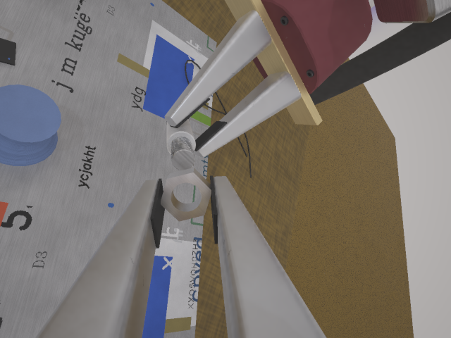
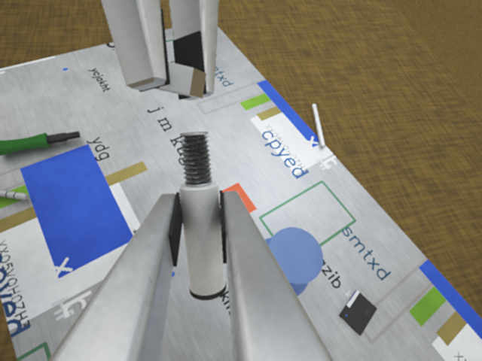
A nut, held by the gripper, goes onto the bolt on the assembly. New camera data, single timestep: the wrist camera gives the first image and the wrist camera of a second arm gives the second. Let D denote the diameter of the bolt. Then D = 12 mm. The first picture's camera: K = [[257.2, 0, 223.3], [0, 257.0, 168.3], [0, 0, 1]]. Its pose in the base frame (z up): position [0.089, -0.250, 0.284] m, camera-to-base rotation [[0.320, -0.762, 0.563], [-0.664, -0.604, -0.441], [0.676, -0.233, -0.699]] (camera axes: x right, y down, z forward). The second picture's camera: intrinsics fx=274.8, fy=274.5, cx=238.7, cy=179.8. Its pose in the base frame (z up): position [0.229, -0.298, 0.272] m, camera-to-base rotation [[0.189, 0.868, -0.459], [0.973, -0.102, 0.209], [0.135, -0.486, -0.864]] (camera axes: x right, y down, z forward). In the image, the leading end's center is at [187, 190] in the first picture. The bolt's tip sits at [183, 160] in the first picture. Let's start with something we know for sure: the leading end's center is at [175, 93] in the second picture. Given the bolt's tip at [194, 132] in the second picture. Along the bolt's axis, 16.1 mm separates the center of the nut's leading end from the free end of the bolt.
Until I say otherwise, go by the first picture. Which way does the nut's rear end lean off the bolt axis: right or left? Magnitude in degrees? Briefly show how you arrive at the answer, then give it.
Leading end at [187, 190]
10 mm back along its center line: [186, 197]
If it were straight, that would be at [188, 202]
The difference has a component of 2.0 px left
At about 2.42 px/mm, that's 2.0 / 2.42 = 0.8 mm
Its rear end leans asin(0.8 / 10) = 5° that way, so its leading end points right
Final answer: 5° left
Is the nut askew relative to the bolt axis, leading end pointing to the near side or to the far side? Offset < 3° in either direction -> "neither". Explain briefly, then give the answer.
Leading end at [187, 190]
10 mm back along its center line: [186, 197]
If it were straight, that would be at [188, 202]
The difference has a component of 5.0 px to the near side
At about 2.03 px/mm, that's 5.0 / 2.03 = 2.5 mm
Its rear end leans asin(2.5 / 10) = 14° that way, so its leading end points to the far side
Final answer: Far side
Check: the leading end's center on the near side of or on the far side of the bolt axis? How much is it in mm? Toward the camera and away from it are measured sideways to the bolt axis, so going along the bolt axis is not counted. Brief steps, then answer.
The first picture: leading end at [187, 190], bolt at [183, 160]
The second picture: leading end at [175, 93], bolt at [194, 132]
Let g be the gap along the axis, d the offset away from the first picture's camera, and s the offset to the right in the first picture
s ≈ -0.4 mm
In the first picture it looks 13.6 mm out along the axis: 0.4 g + 0.92 d = 13.6
In the second picture it looks 16.2 mm out along the axis: 1.0 g + 0.02 d - 0.03 s = 16.2
Solving: g = 16.0 mm, d = 7.8 mm
Final answer: 7.8 mm to the far side
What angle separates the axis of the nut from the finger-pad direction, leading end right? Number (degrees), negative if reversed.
0
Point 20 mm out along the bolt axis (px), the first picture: [186, 179]
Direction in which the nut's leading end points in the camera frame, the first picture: [-0.10, -0.21, 0.97]
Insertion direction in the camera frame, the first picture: [-0.20, -0.43, 0.88]
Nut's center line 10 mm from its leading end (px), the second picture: [178, 67]
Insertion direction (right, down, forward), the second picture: [0.06, 0.98, 0.21]
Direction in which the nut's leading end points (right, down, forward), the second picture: [-0.20, 0.95, 0.24]
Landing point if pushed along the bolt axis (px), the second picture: [179, 132]
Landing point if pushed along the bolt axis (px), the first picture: [184, 174]
